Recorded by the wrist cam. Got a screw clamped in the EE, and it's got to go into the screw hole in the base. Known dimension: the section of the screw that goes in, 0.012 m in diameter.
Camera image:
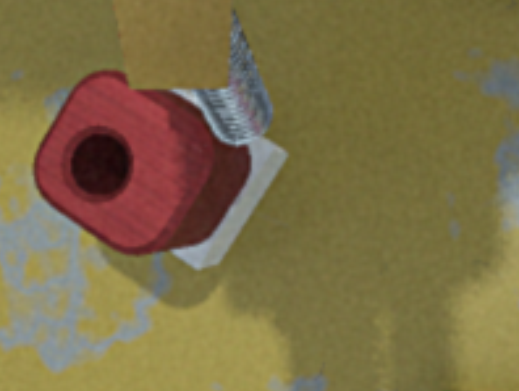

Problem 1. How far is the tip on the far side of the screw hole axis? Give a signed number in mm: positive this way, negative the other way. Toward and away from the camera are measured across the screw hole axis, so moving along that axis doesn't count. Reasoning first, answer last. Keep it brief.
Tip at (241, 116), screw hole at (96, 164)
Gap along the axis ≈ 9.3 mm
Pushed straight in, it lands at (252, 121)
Its miss has a component of 143.2 px to the near side
Scale that way ≈ 4.88 px/mm
Offset = 143.2 / 4.88 = 29.3 mm
Answer: -29.3
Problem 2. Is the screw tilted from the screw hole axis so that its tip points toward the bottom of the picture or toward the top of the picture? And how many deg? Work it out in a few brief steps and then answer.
Tip at (241, 116)
10 mm back along its center line: (230, 91)
If it were straight, that would be at (229, 111)
The difference has a component of 19.9 px toward the top of the picture
At about 5.74 px/mm, that's 19.9 / 5.74 = 3.5 mm
Its back end leans asin(3.5 / 10) = 20° that way, so its tip points toward the bottom of the picture
Answer: 20 deg down
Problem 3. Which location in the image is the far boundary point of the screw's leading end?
(212, 111)
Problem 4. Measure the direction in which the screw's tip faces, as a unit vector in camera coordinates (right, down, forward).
[0.23, 0.27, 0.94]
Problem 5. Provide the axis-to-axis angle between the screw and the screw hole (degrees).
21
